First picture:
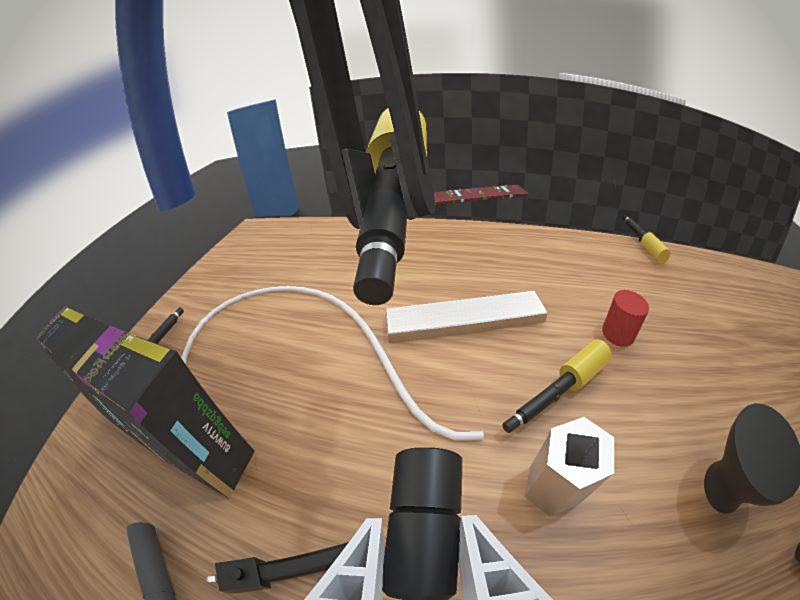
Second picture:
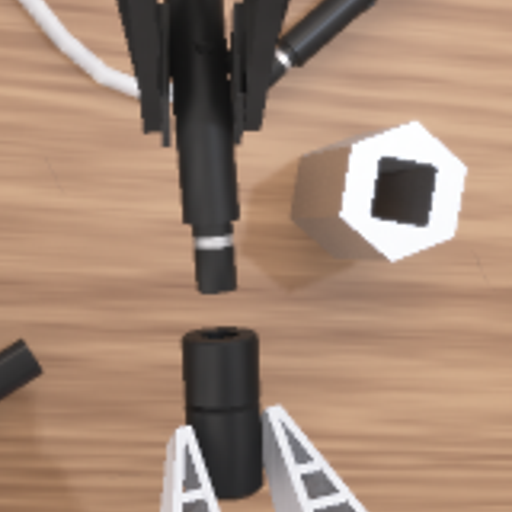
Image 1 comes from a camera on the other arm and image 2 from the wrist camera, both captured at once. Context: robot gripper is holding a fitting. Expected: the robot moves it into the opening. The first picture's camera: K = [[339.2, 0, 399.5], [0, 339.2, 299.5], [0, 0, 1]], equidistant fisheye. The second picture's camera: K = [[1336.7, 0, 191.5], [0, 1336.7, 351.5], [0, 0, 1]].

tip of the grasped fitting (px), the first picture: (372, 292)
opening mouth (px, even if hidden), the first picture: (429, 456)
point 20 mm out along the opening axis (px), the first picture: (433, 368)
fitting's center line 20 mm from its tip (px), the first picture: (385, 214)
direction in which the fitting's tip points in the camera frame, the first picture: [-0.06, 0.72, -0.69]
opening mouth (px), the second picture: (219, 334)
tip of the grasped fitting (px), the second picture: (217, 290)
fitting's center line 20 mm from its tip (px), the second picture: (205, 144)
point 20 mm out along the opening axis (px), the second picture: (214, 212)
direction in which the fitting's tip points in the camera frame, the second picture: [0.08, 0.97, 0.23]
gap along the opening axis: 1.31 cm
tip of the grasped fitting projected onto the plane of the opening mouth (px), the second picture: (221, 381)
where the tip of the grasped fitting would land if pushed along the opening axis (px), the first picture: (356, 374)

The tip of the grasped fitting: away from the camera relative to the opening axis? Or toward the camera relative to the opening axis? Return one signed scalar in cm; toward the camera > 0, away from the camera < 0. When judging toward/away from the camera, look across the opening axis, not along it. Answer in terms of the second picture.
3.15

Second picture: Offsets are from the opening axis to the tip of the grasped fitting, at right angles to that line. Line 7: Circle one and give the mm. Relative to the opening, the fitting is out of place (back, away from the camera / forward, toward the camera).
Forward, toward the camera, 31.5 mm

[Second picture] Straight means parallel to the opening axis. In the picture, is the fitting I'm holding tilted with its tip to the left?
No

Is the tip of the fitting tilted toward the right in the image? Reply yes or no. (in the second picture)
yes
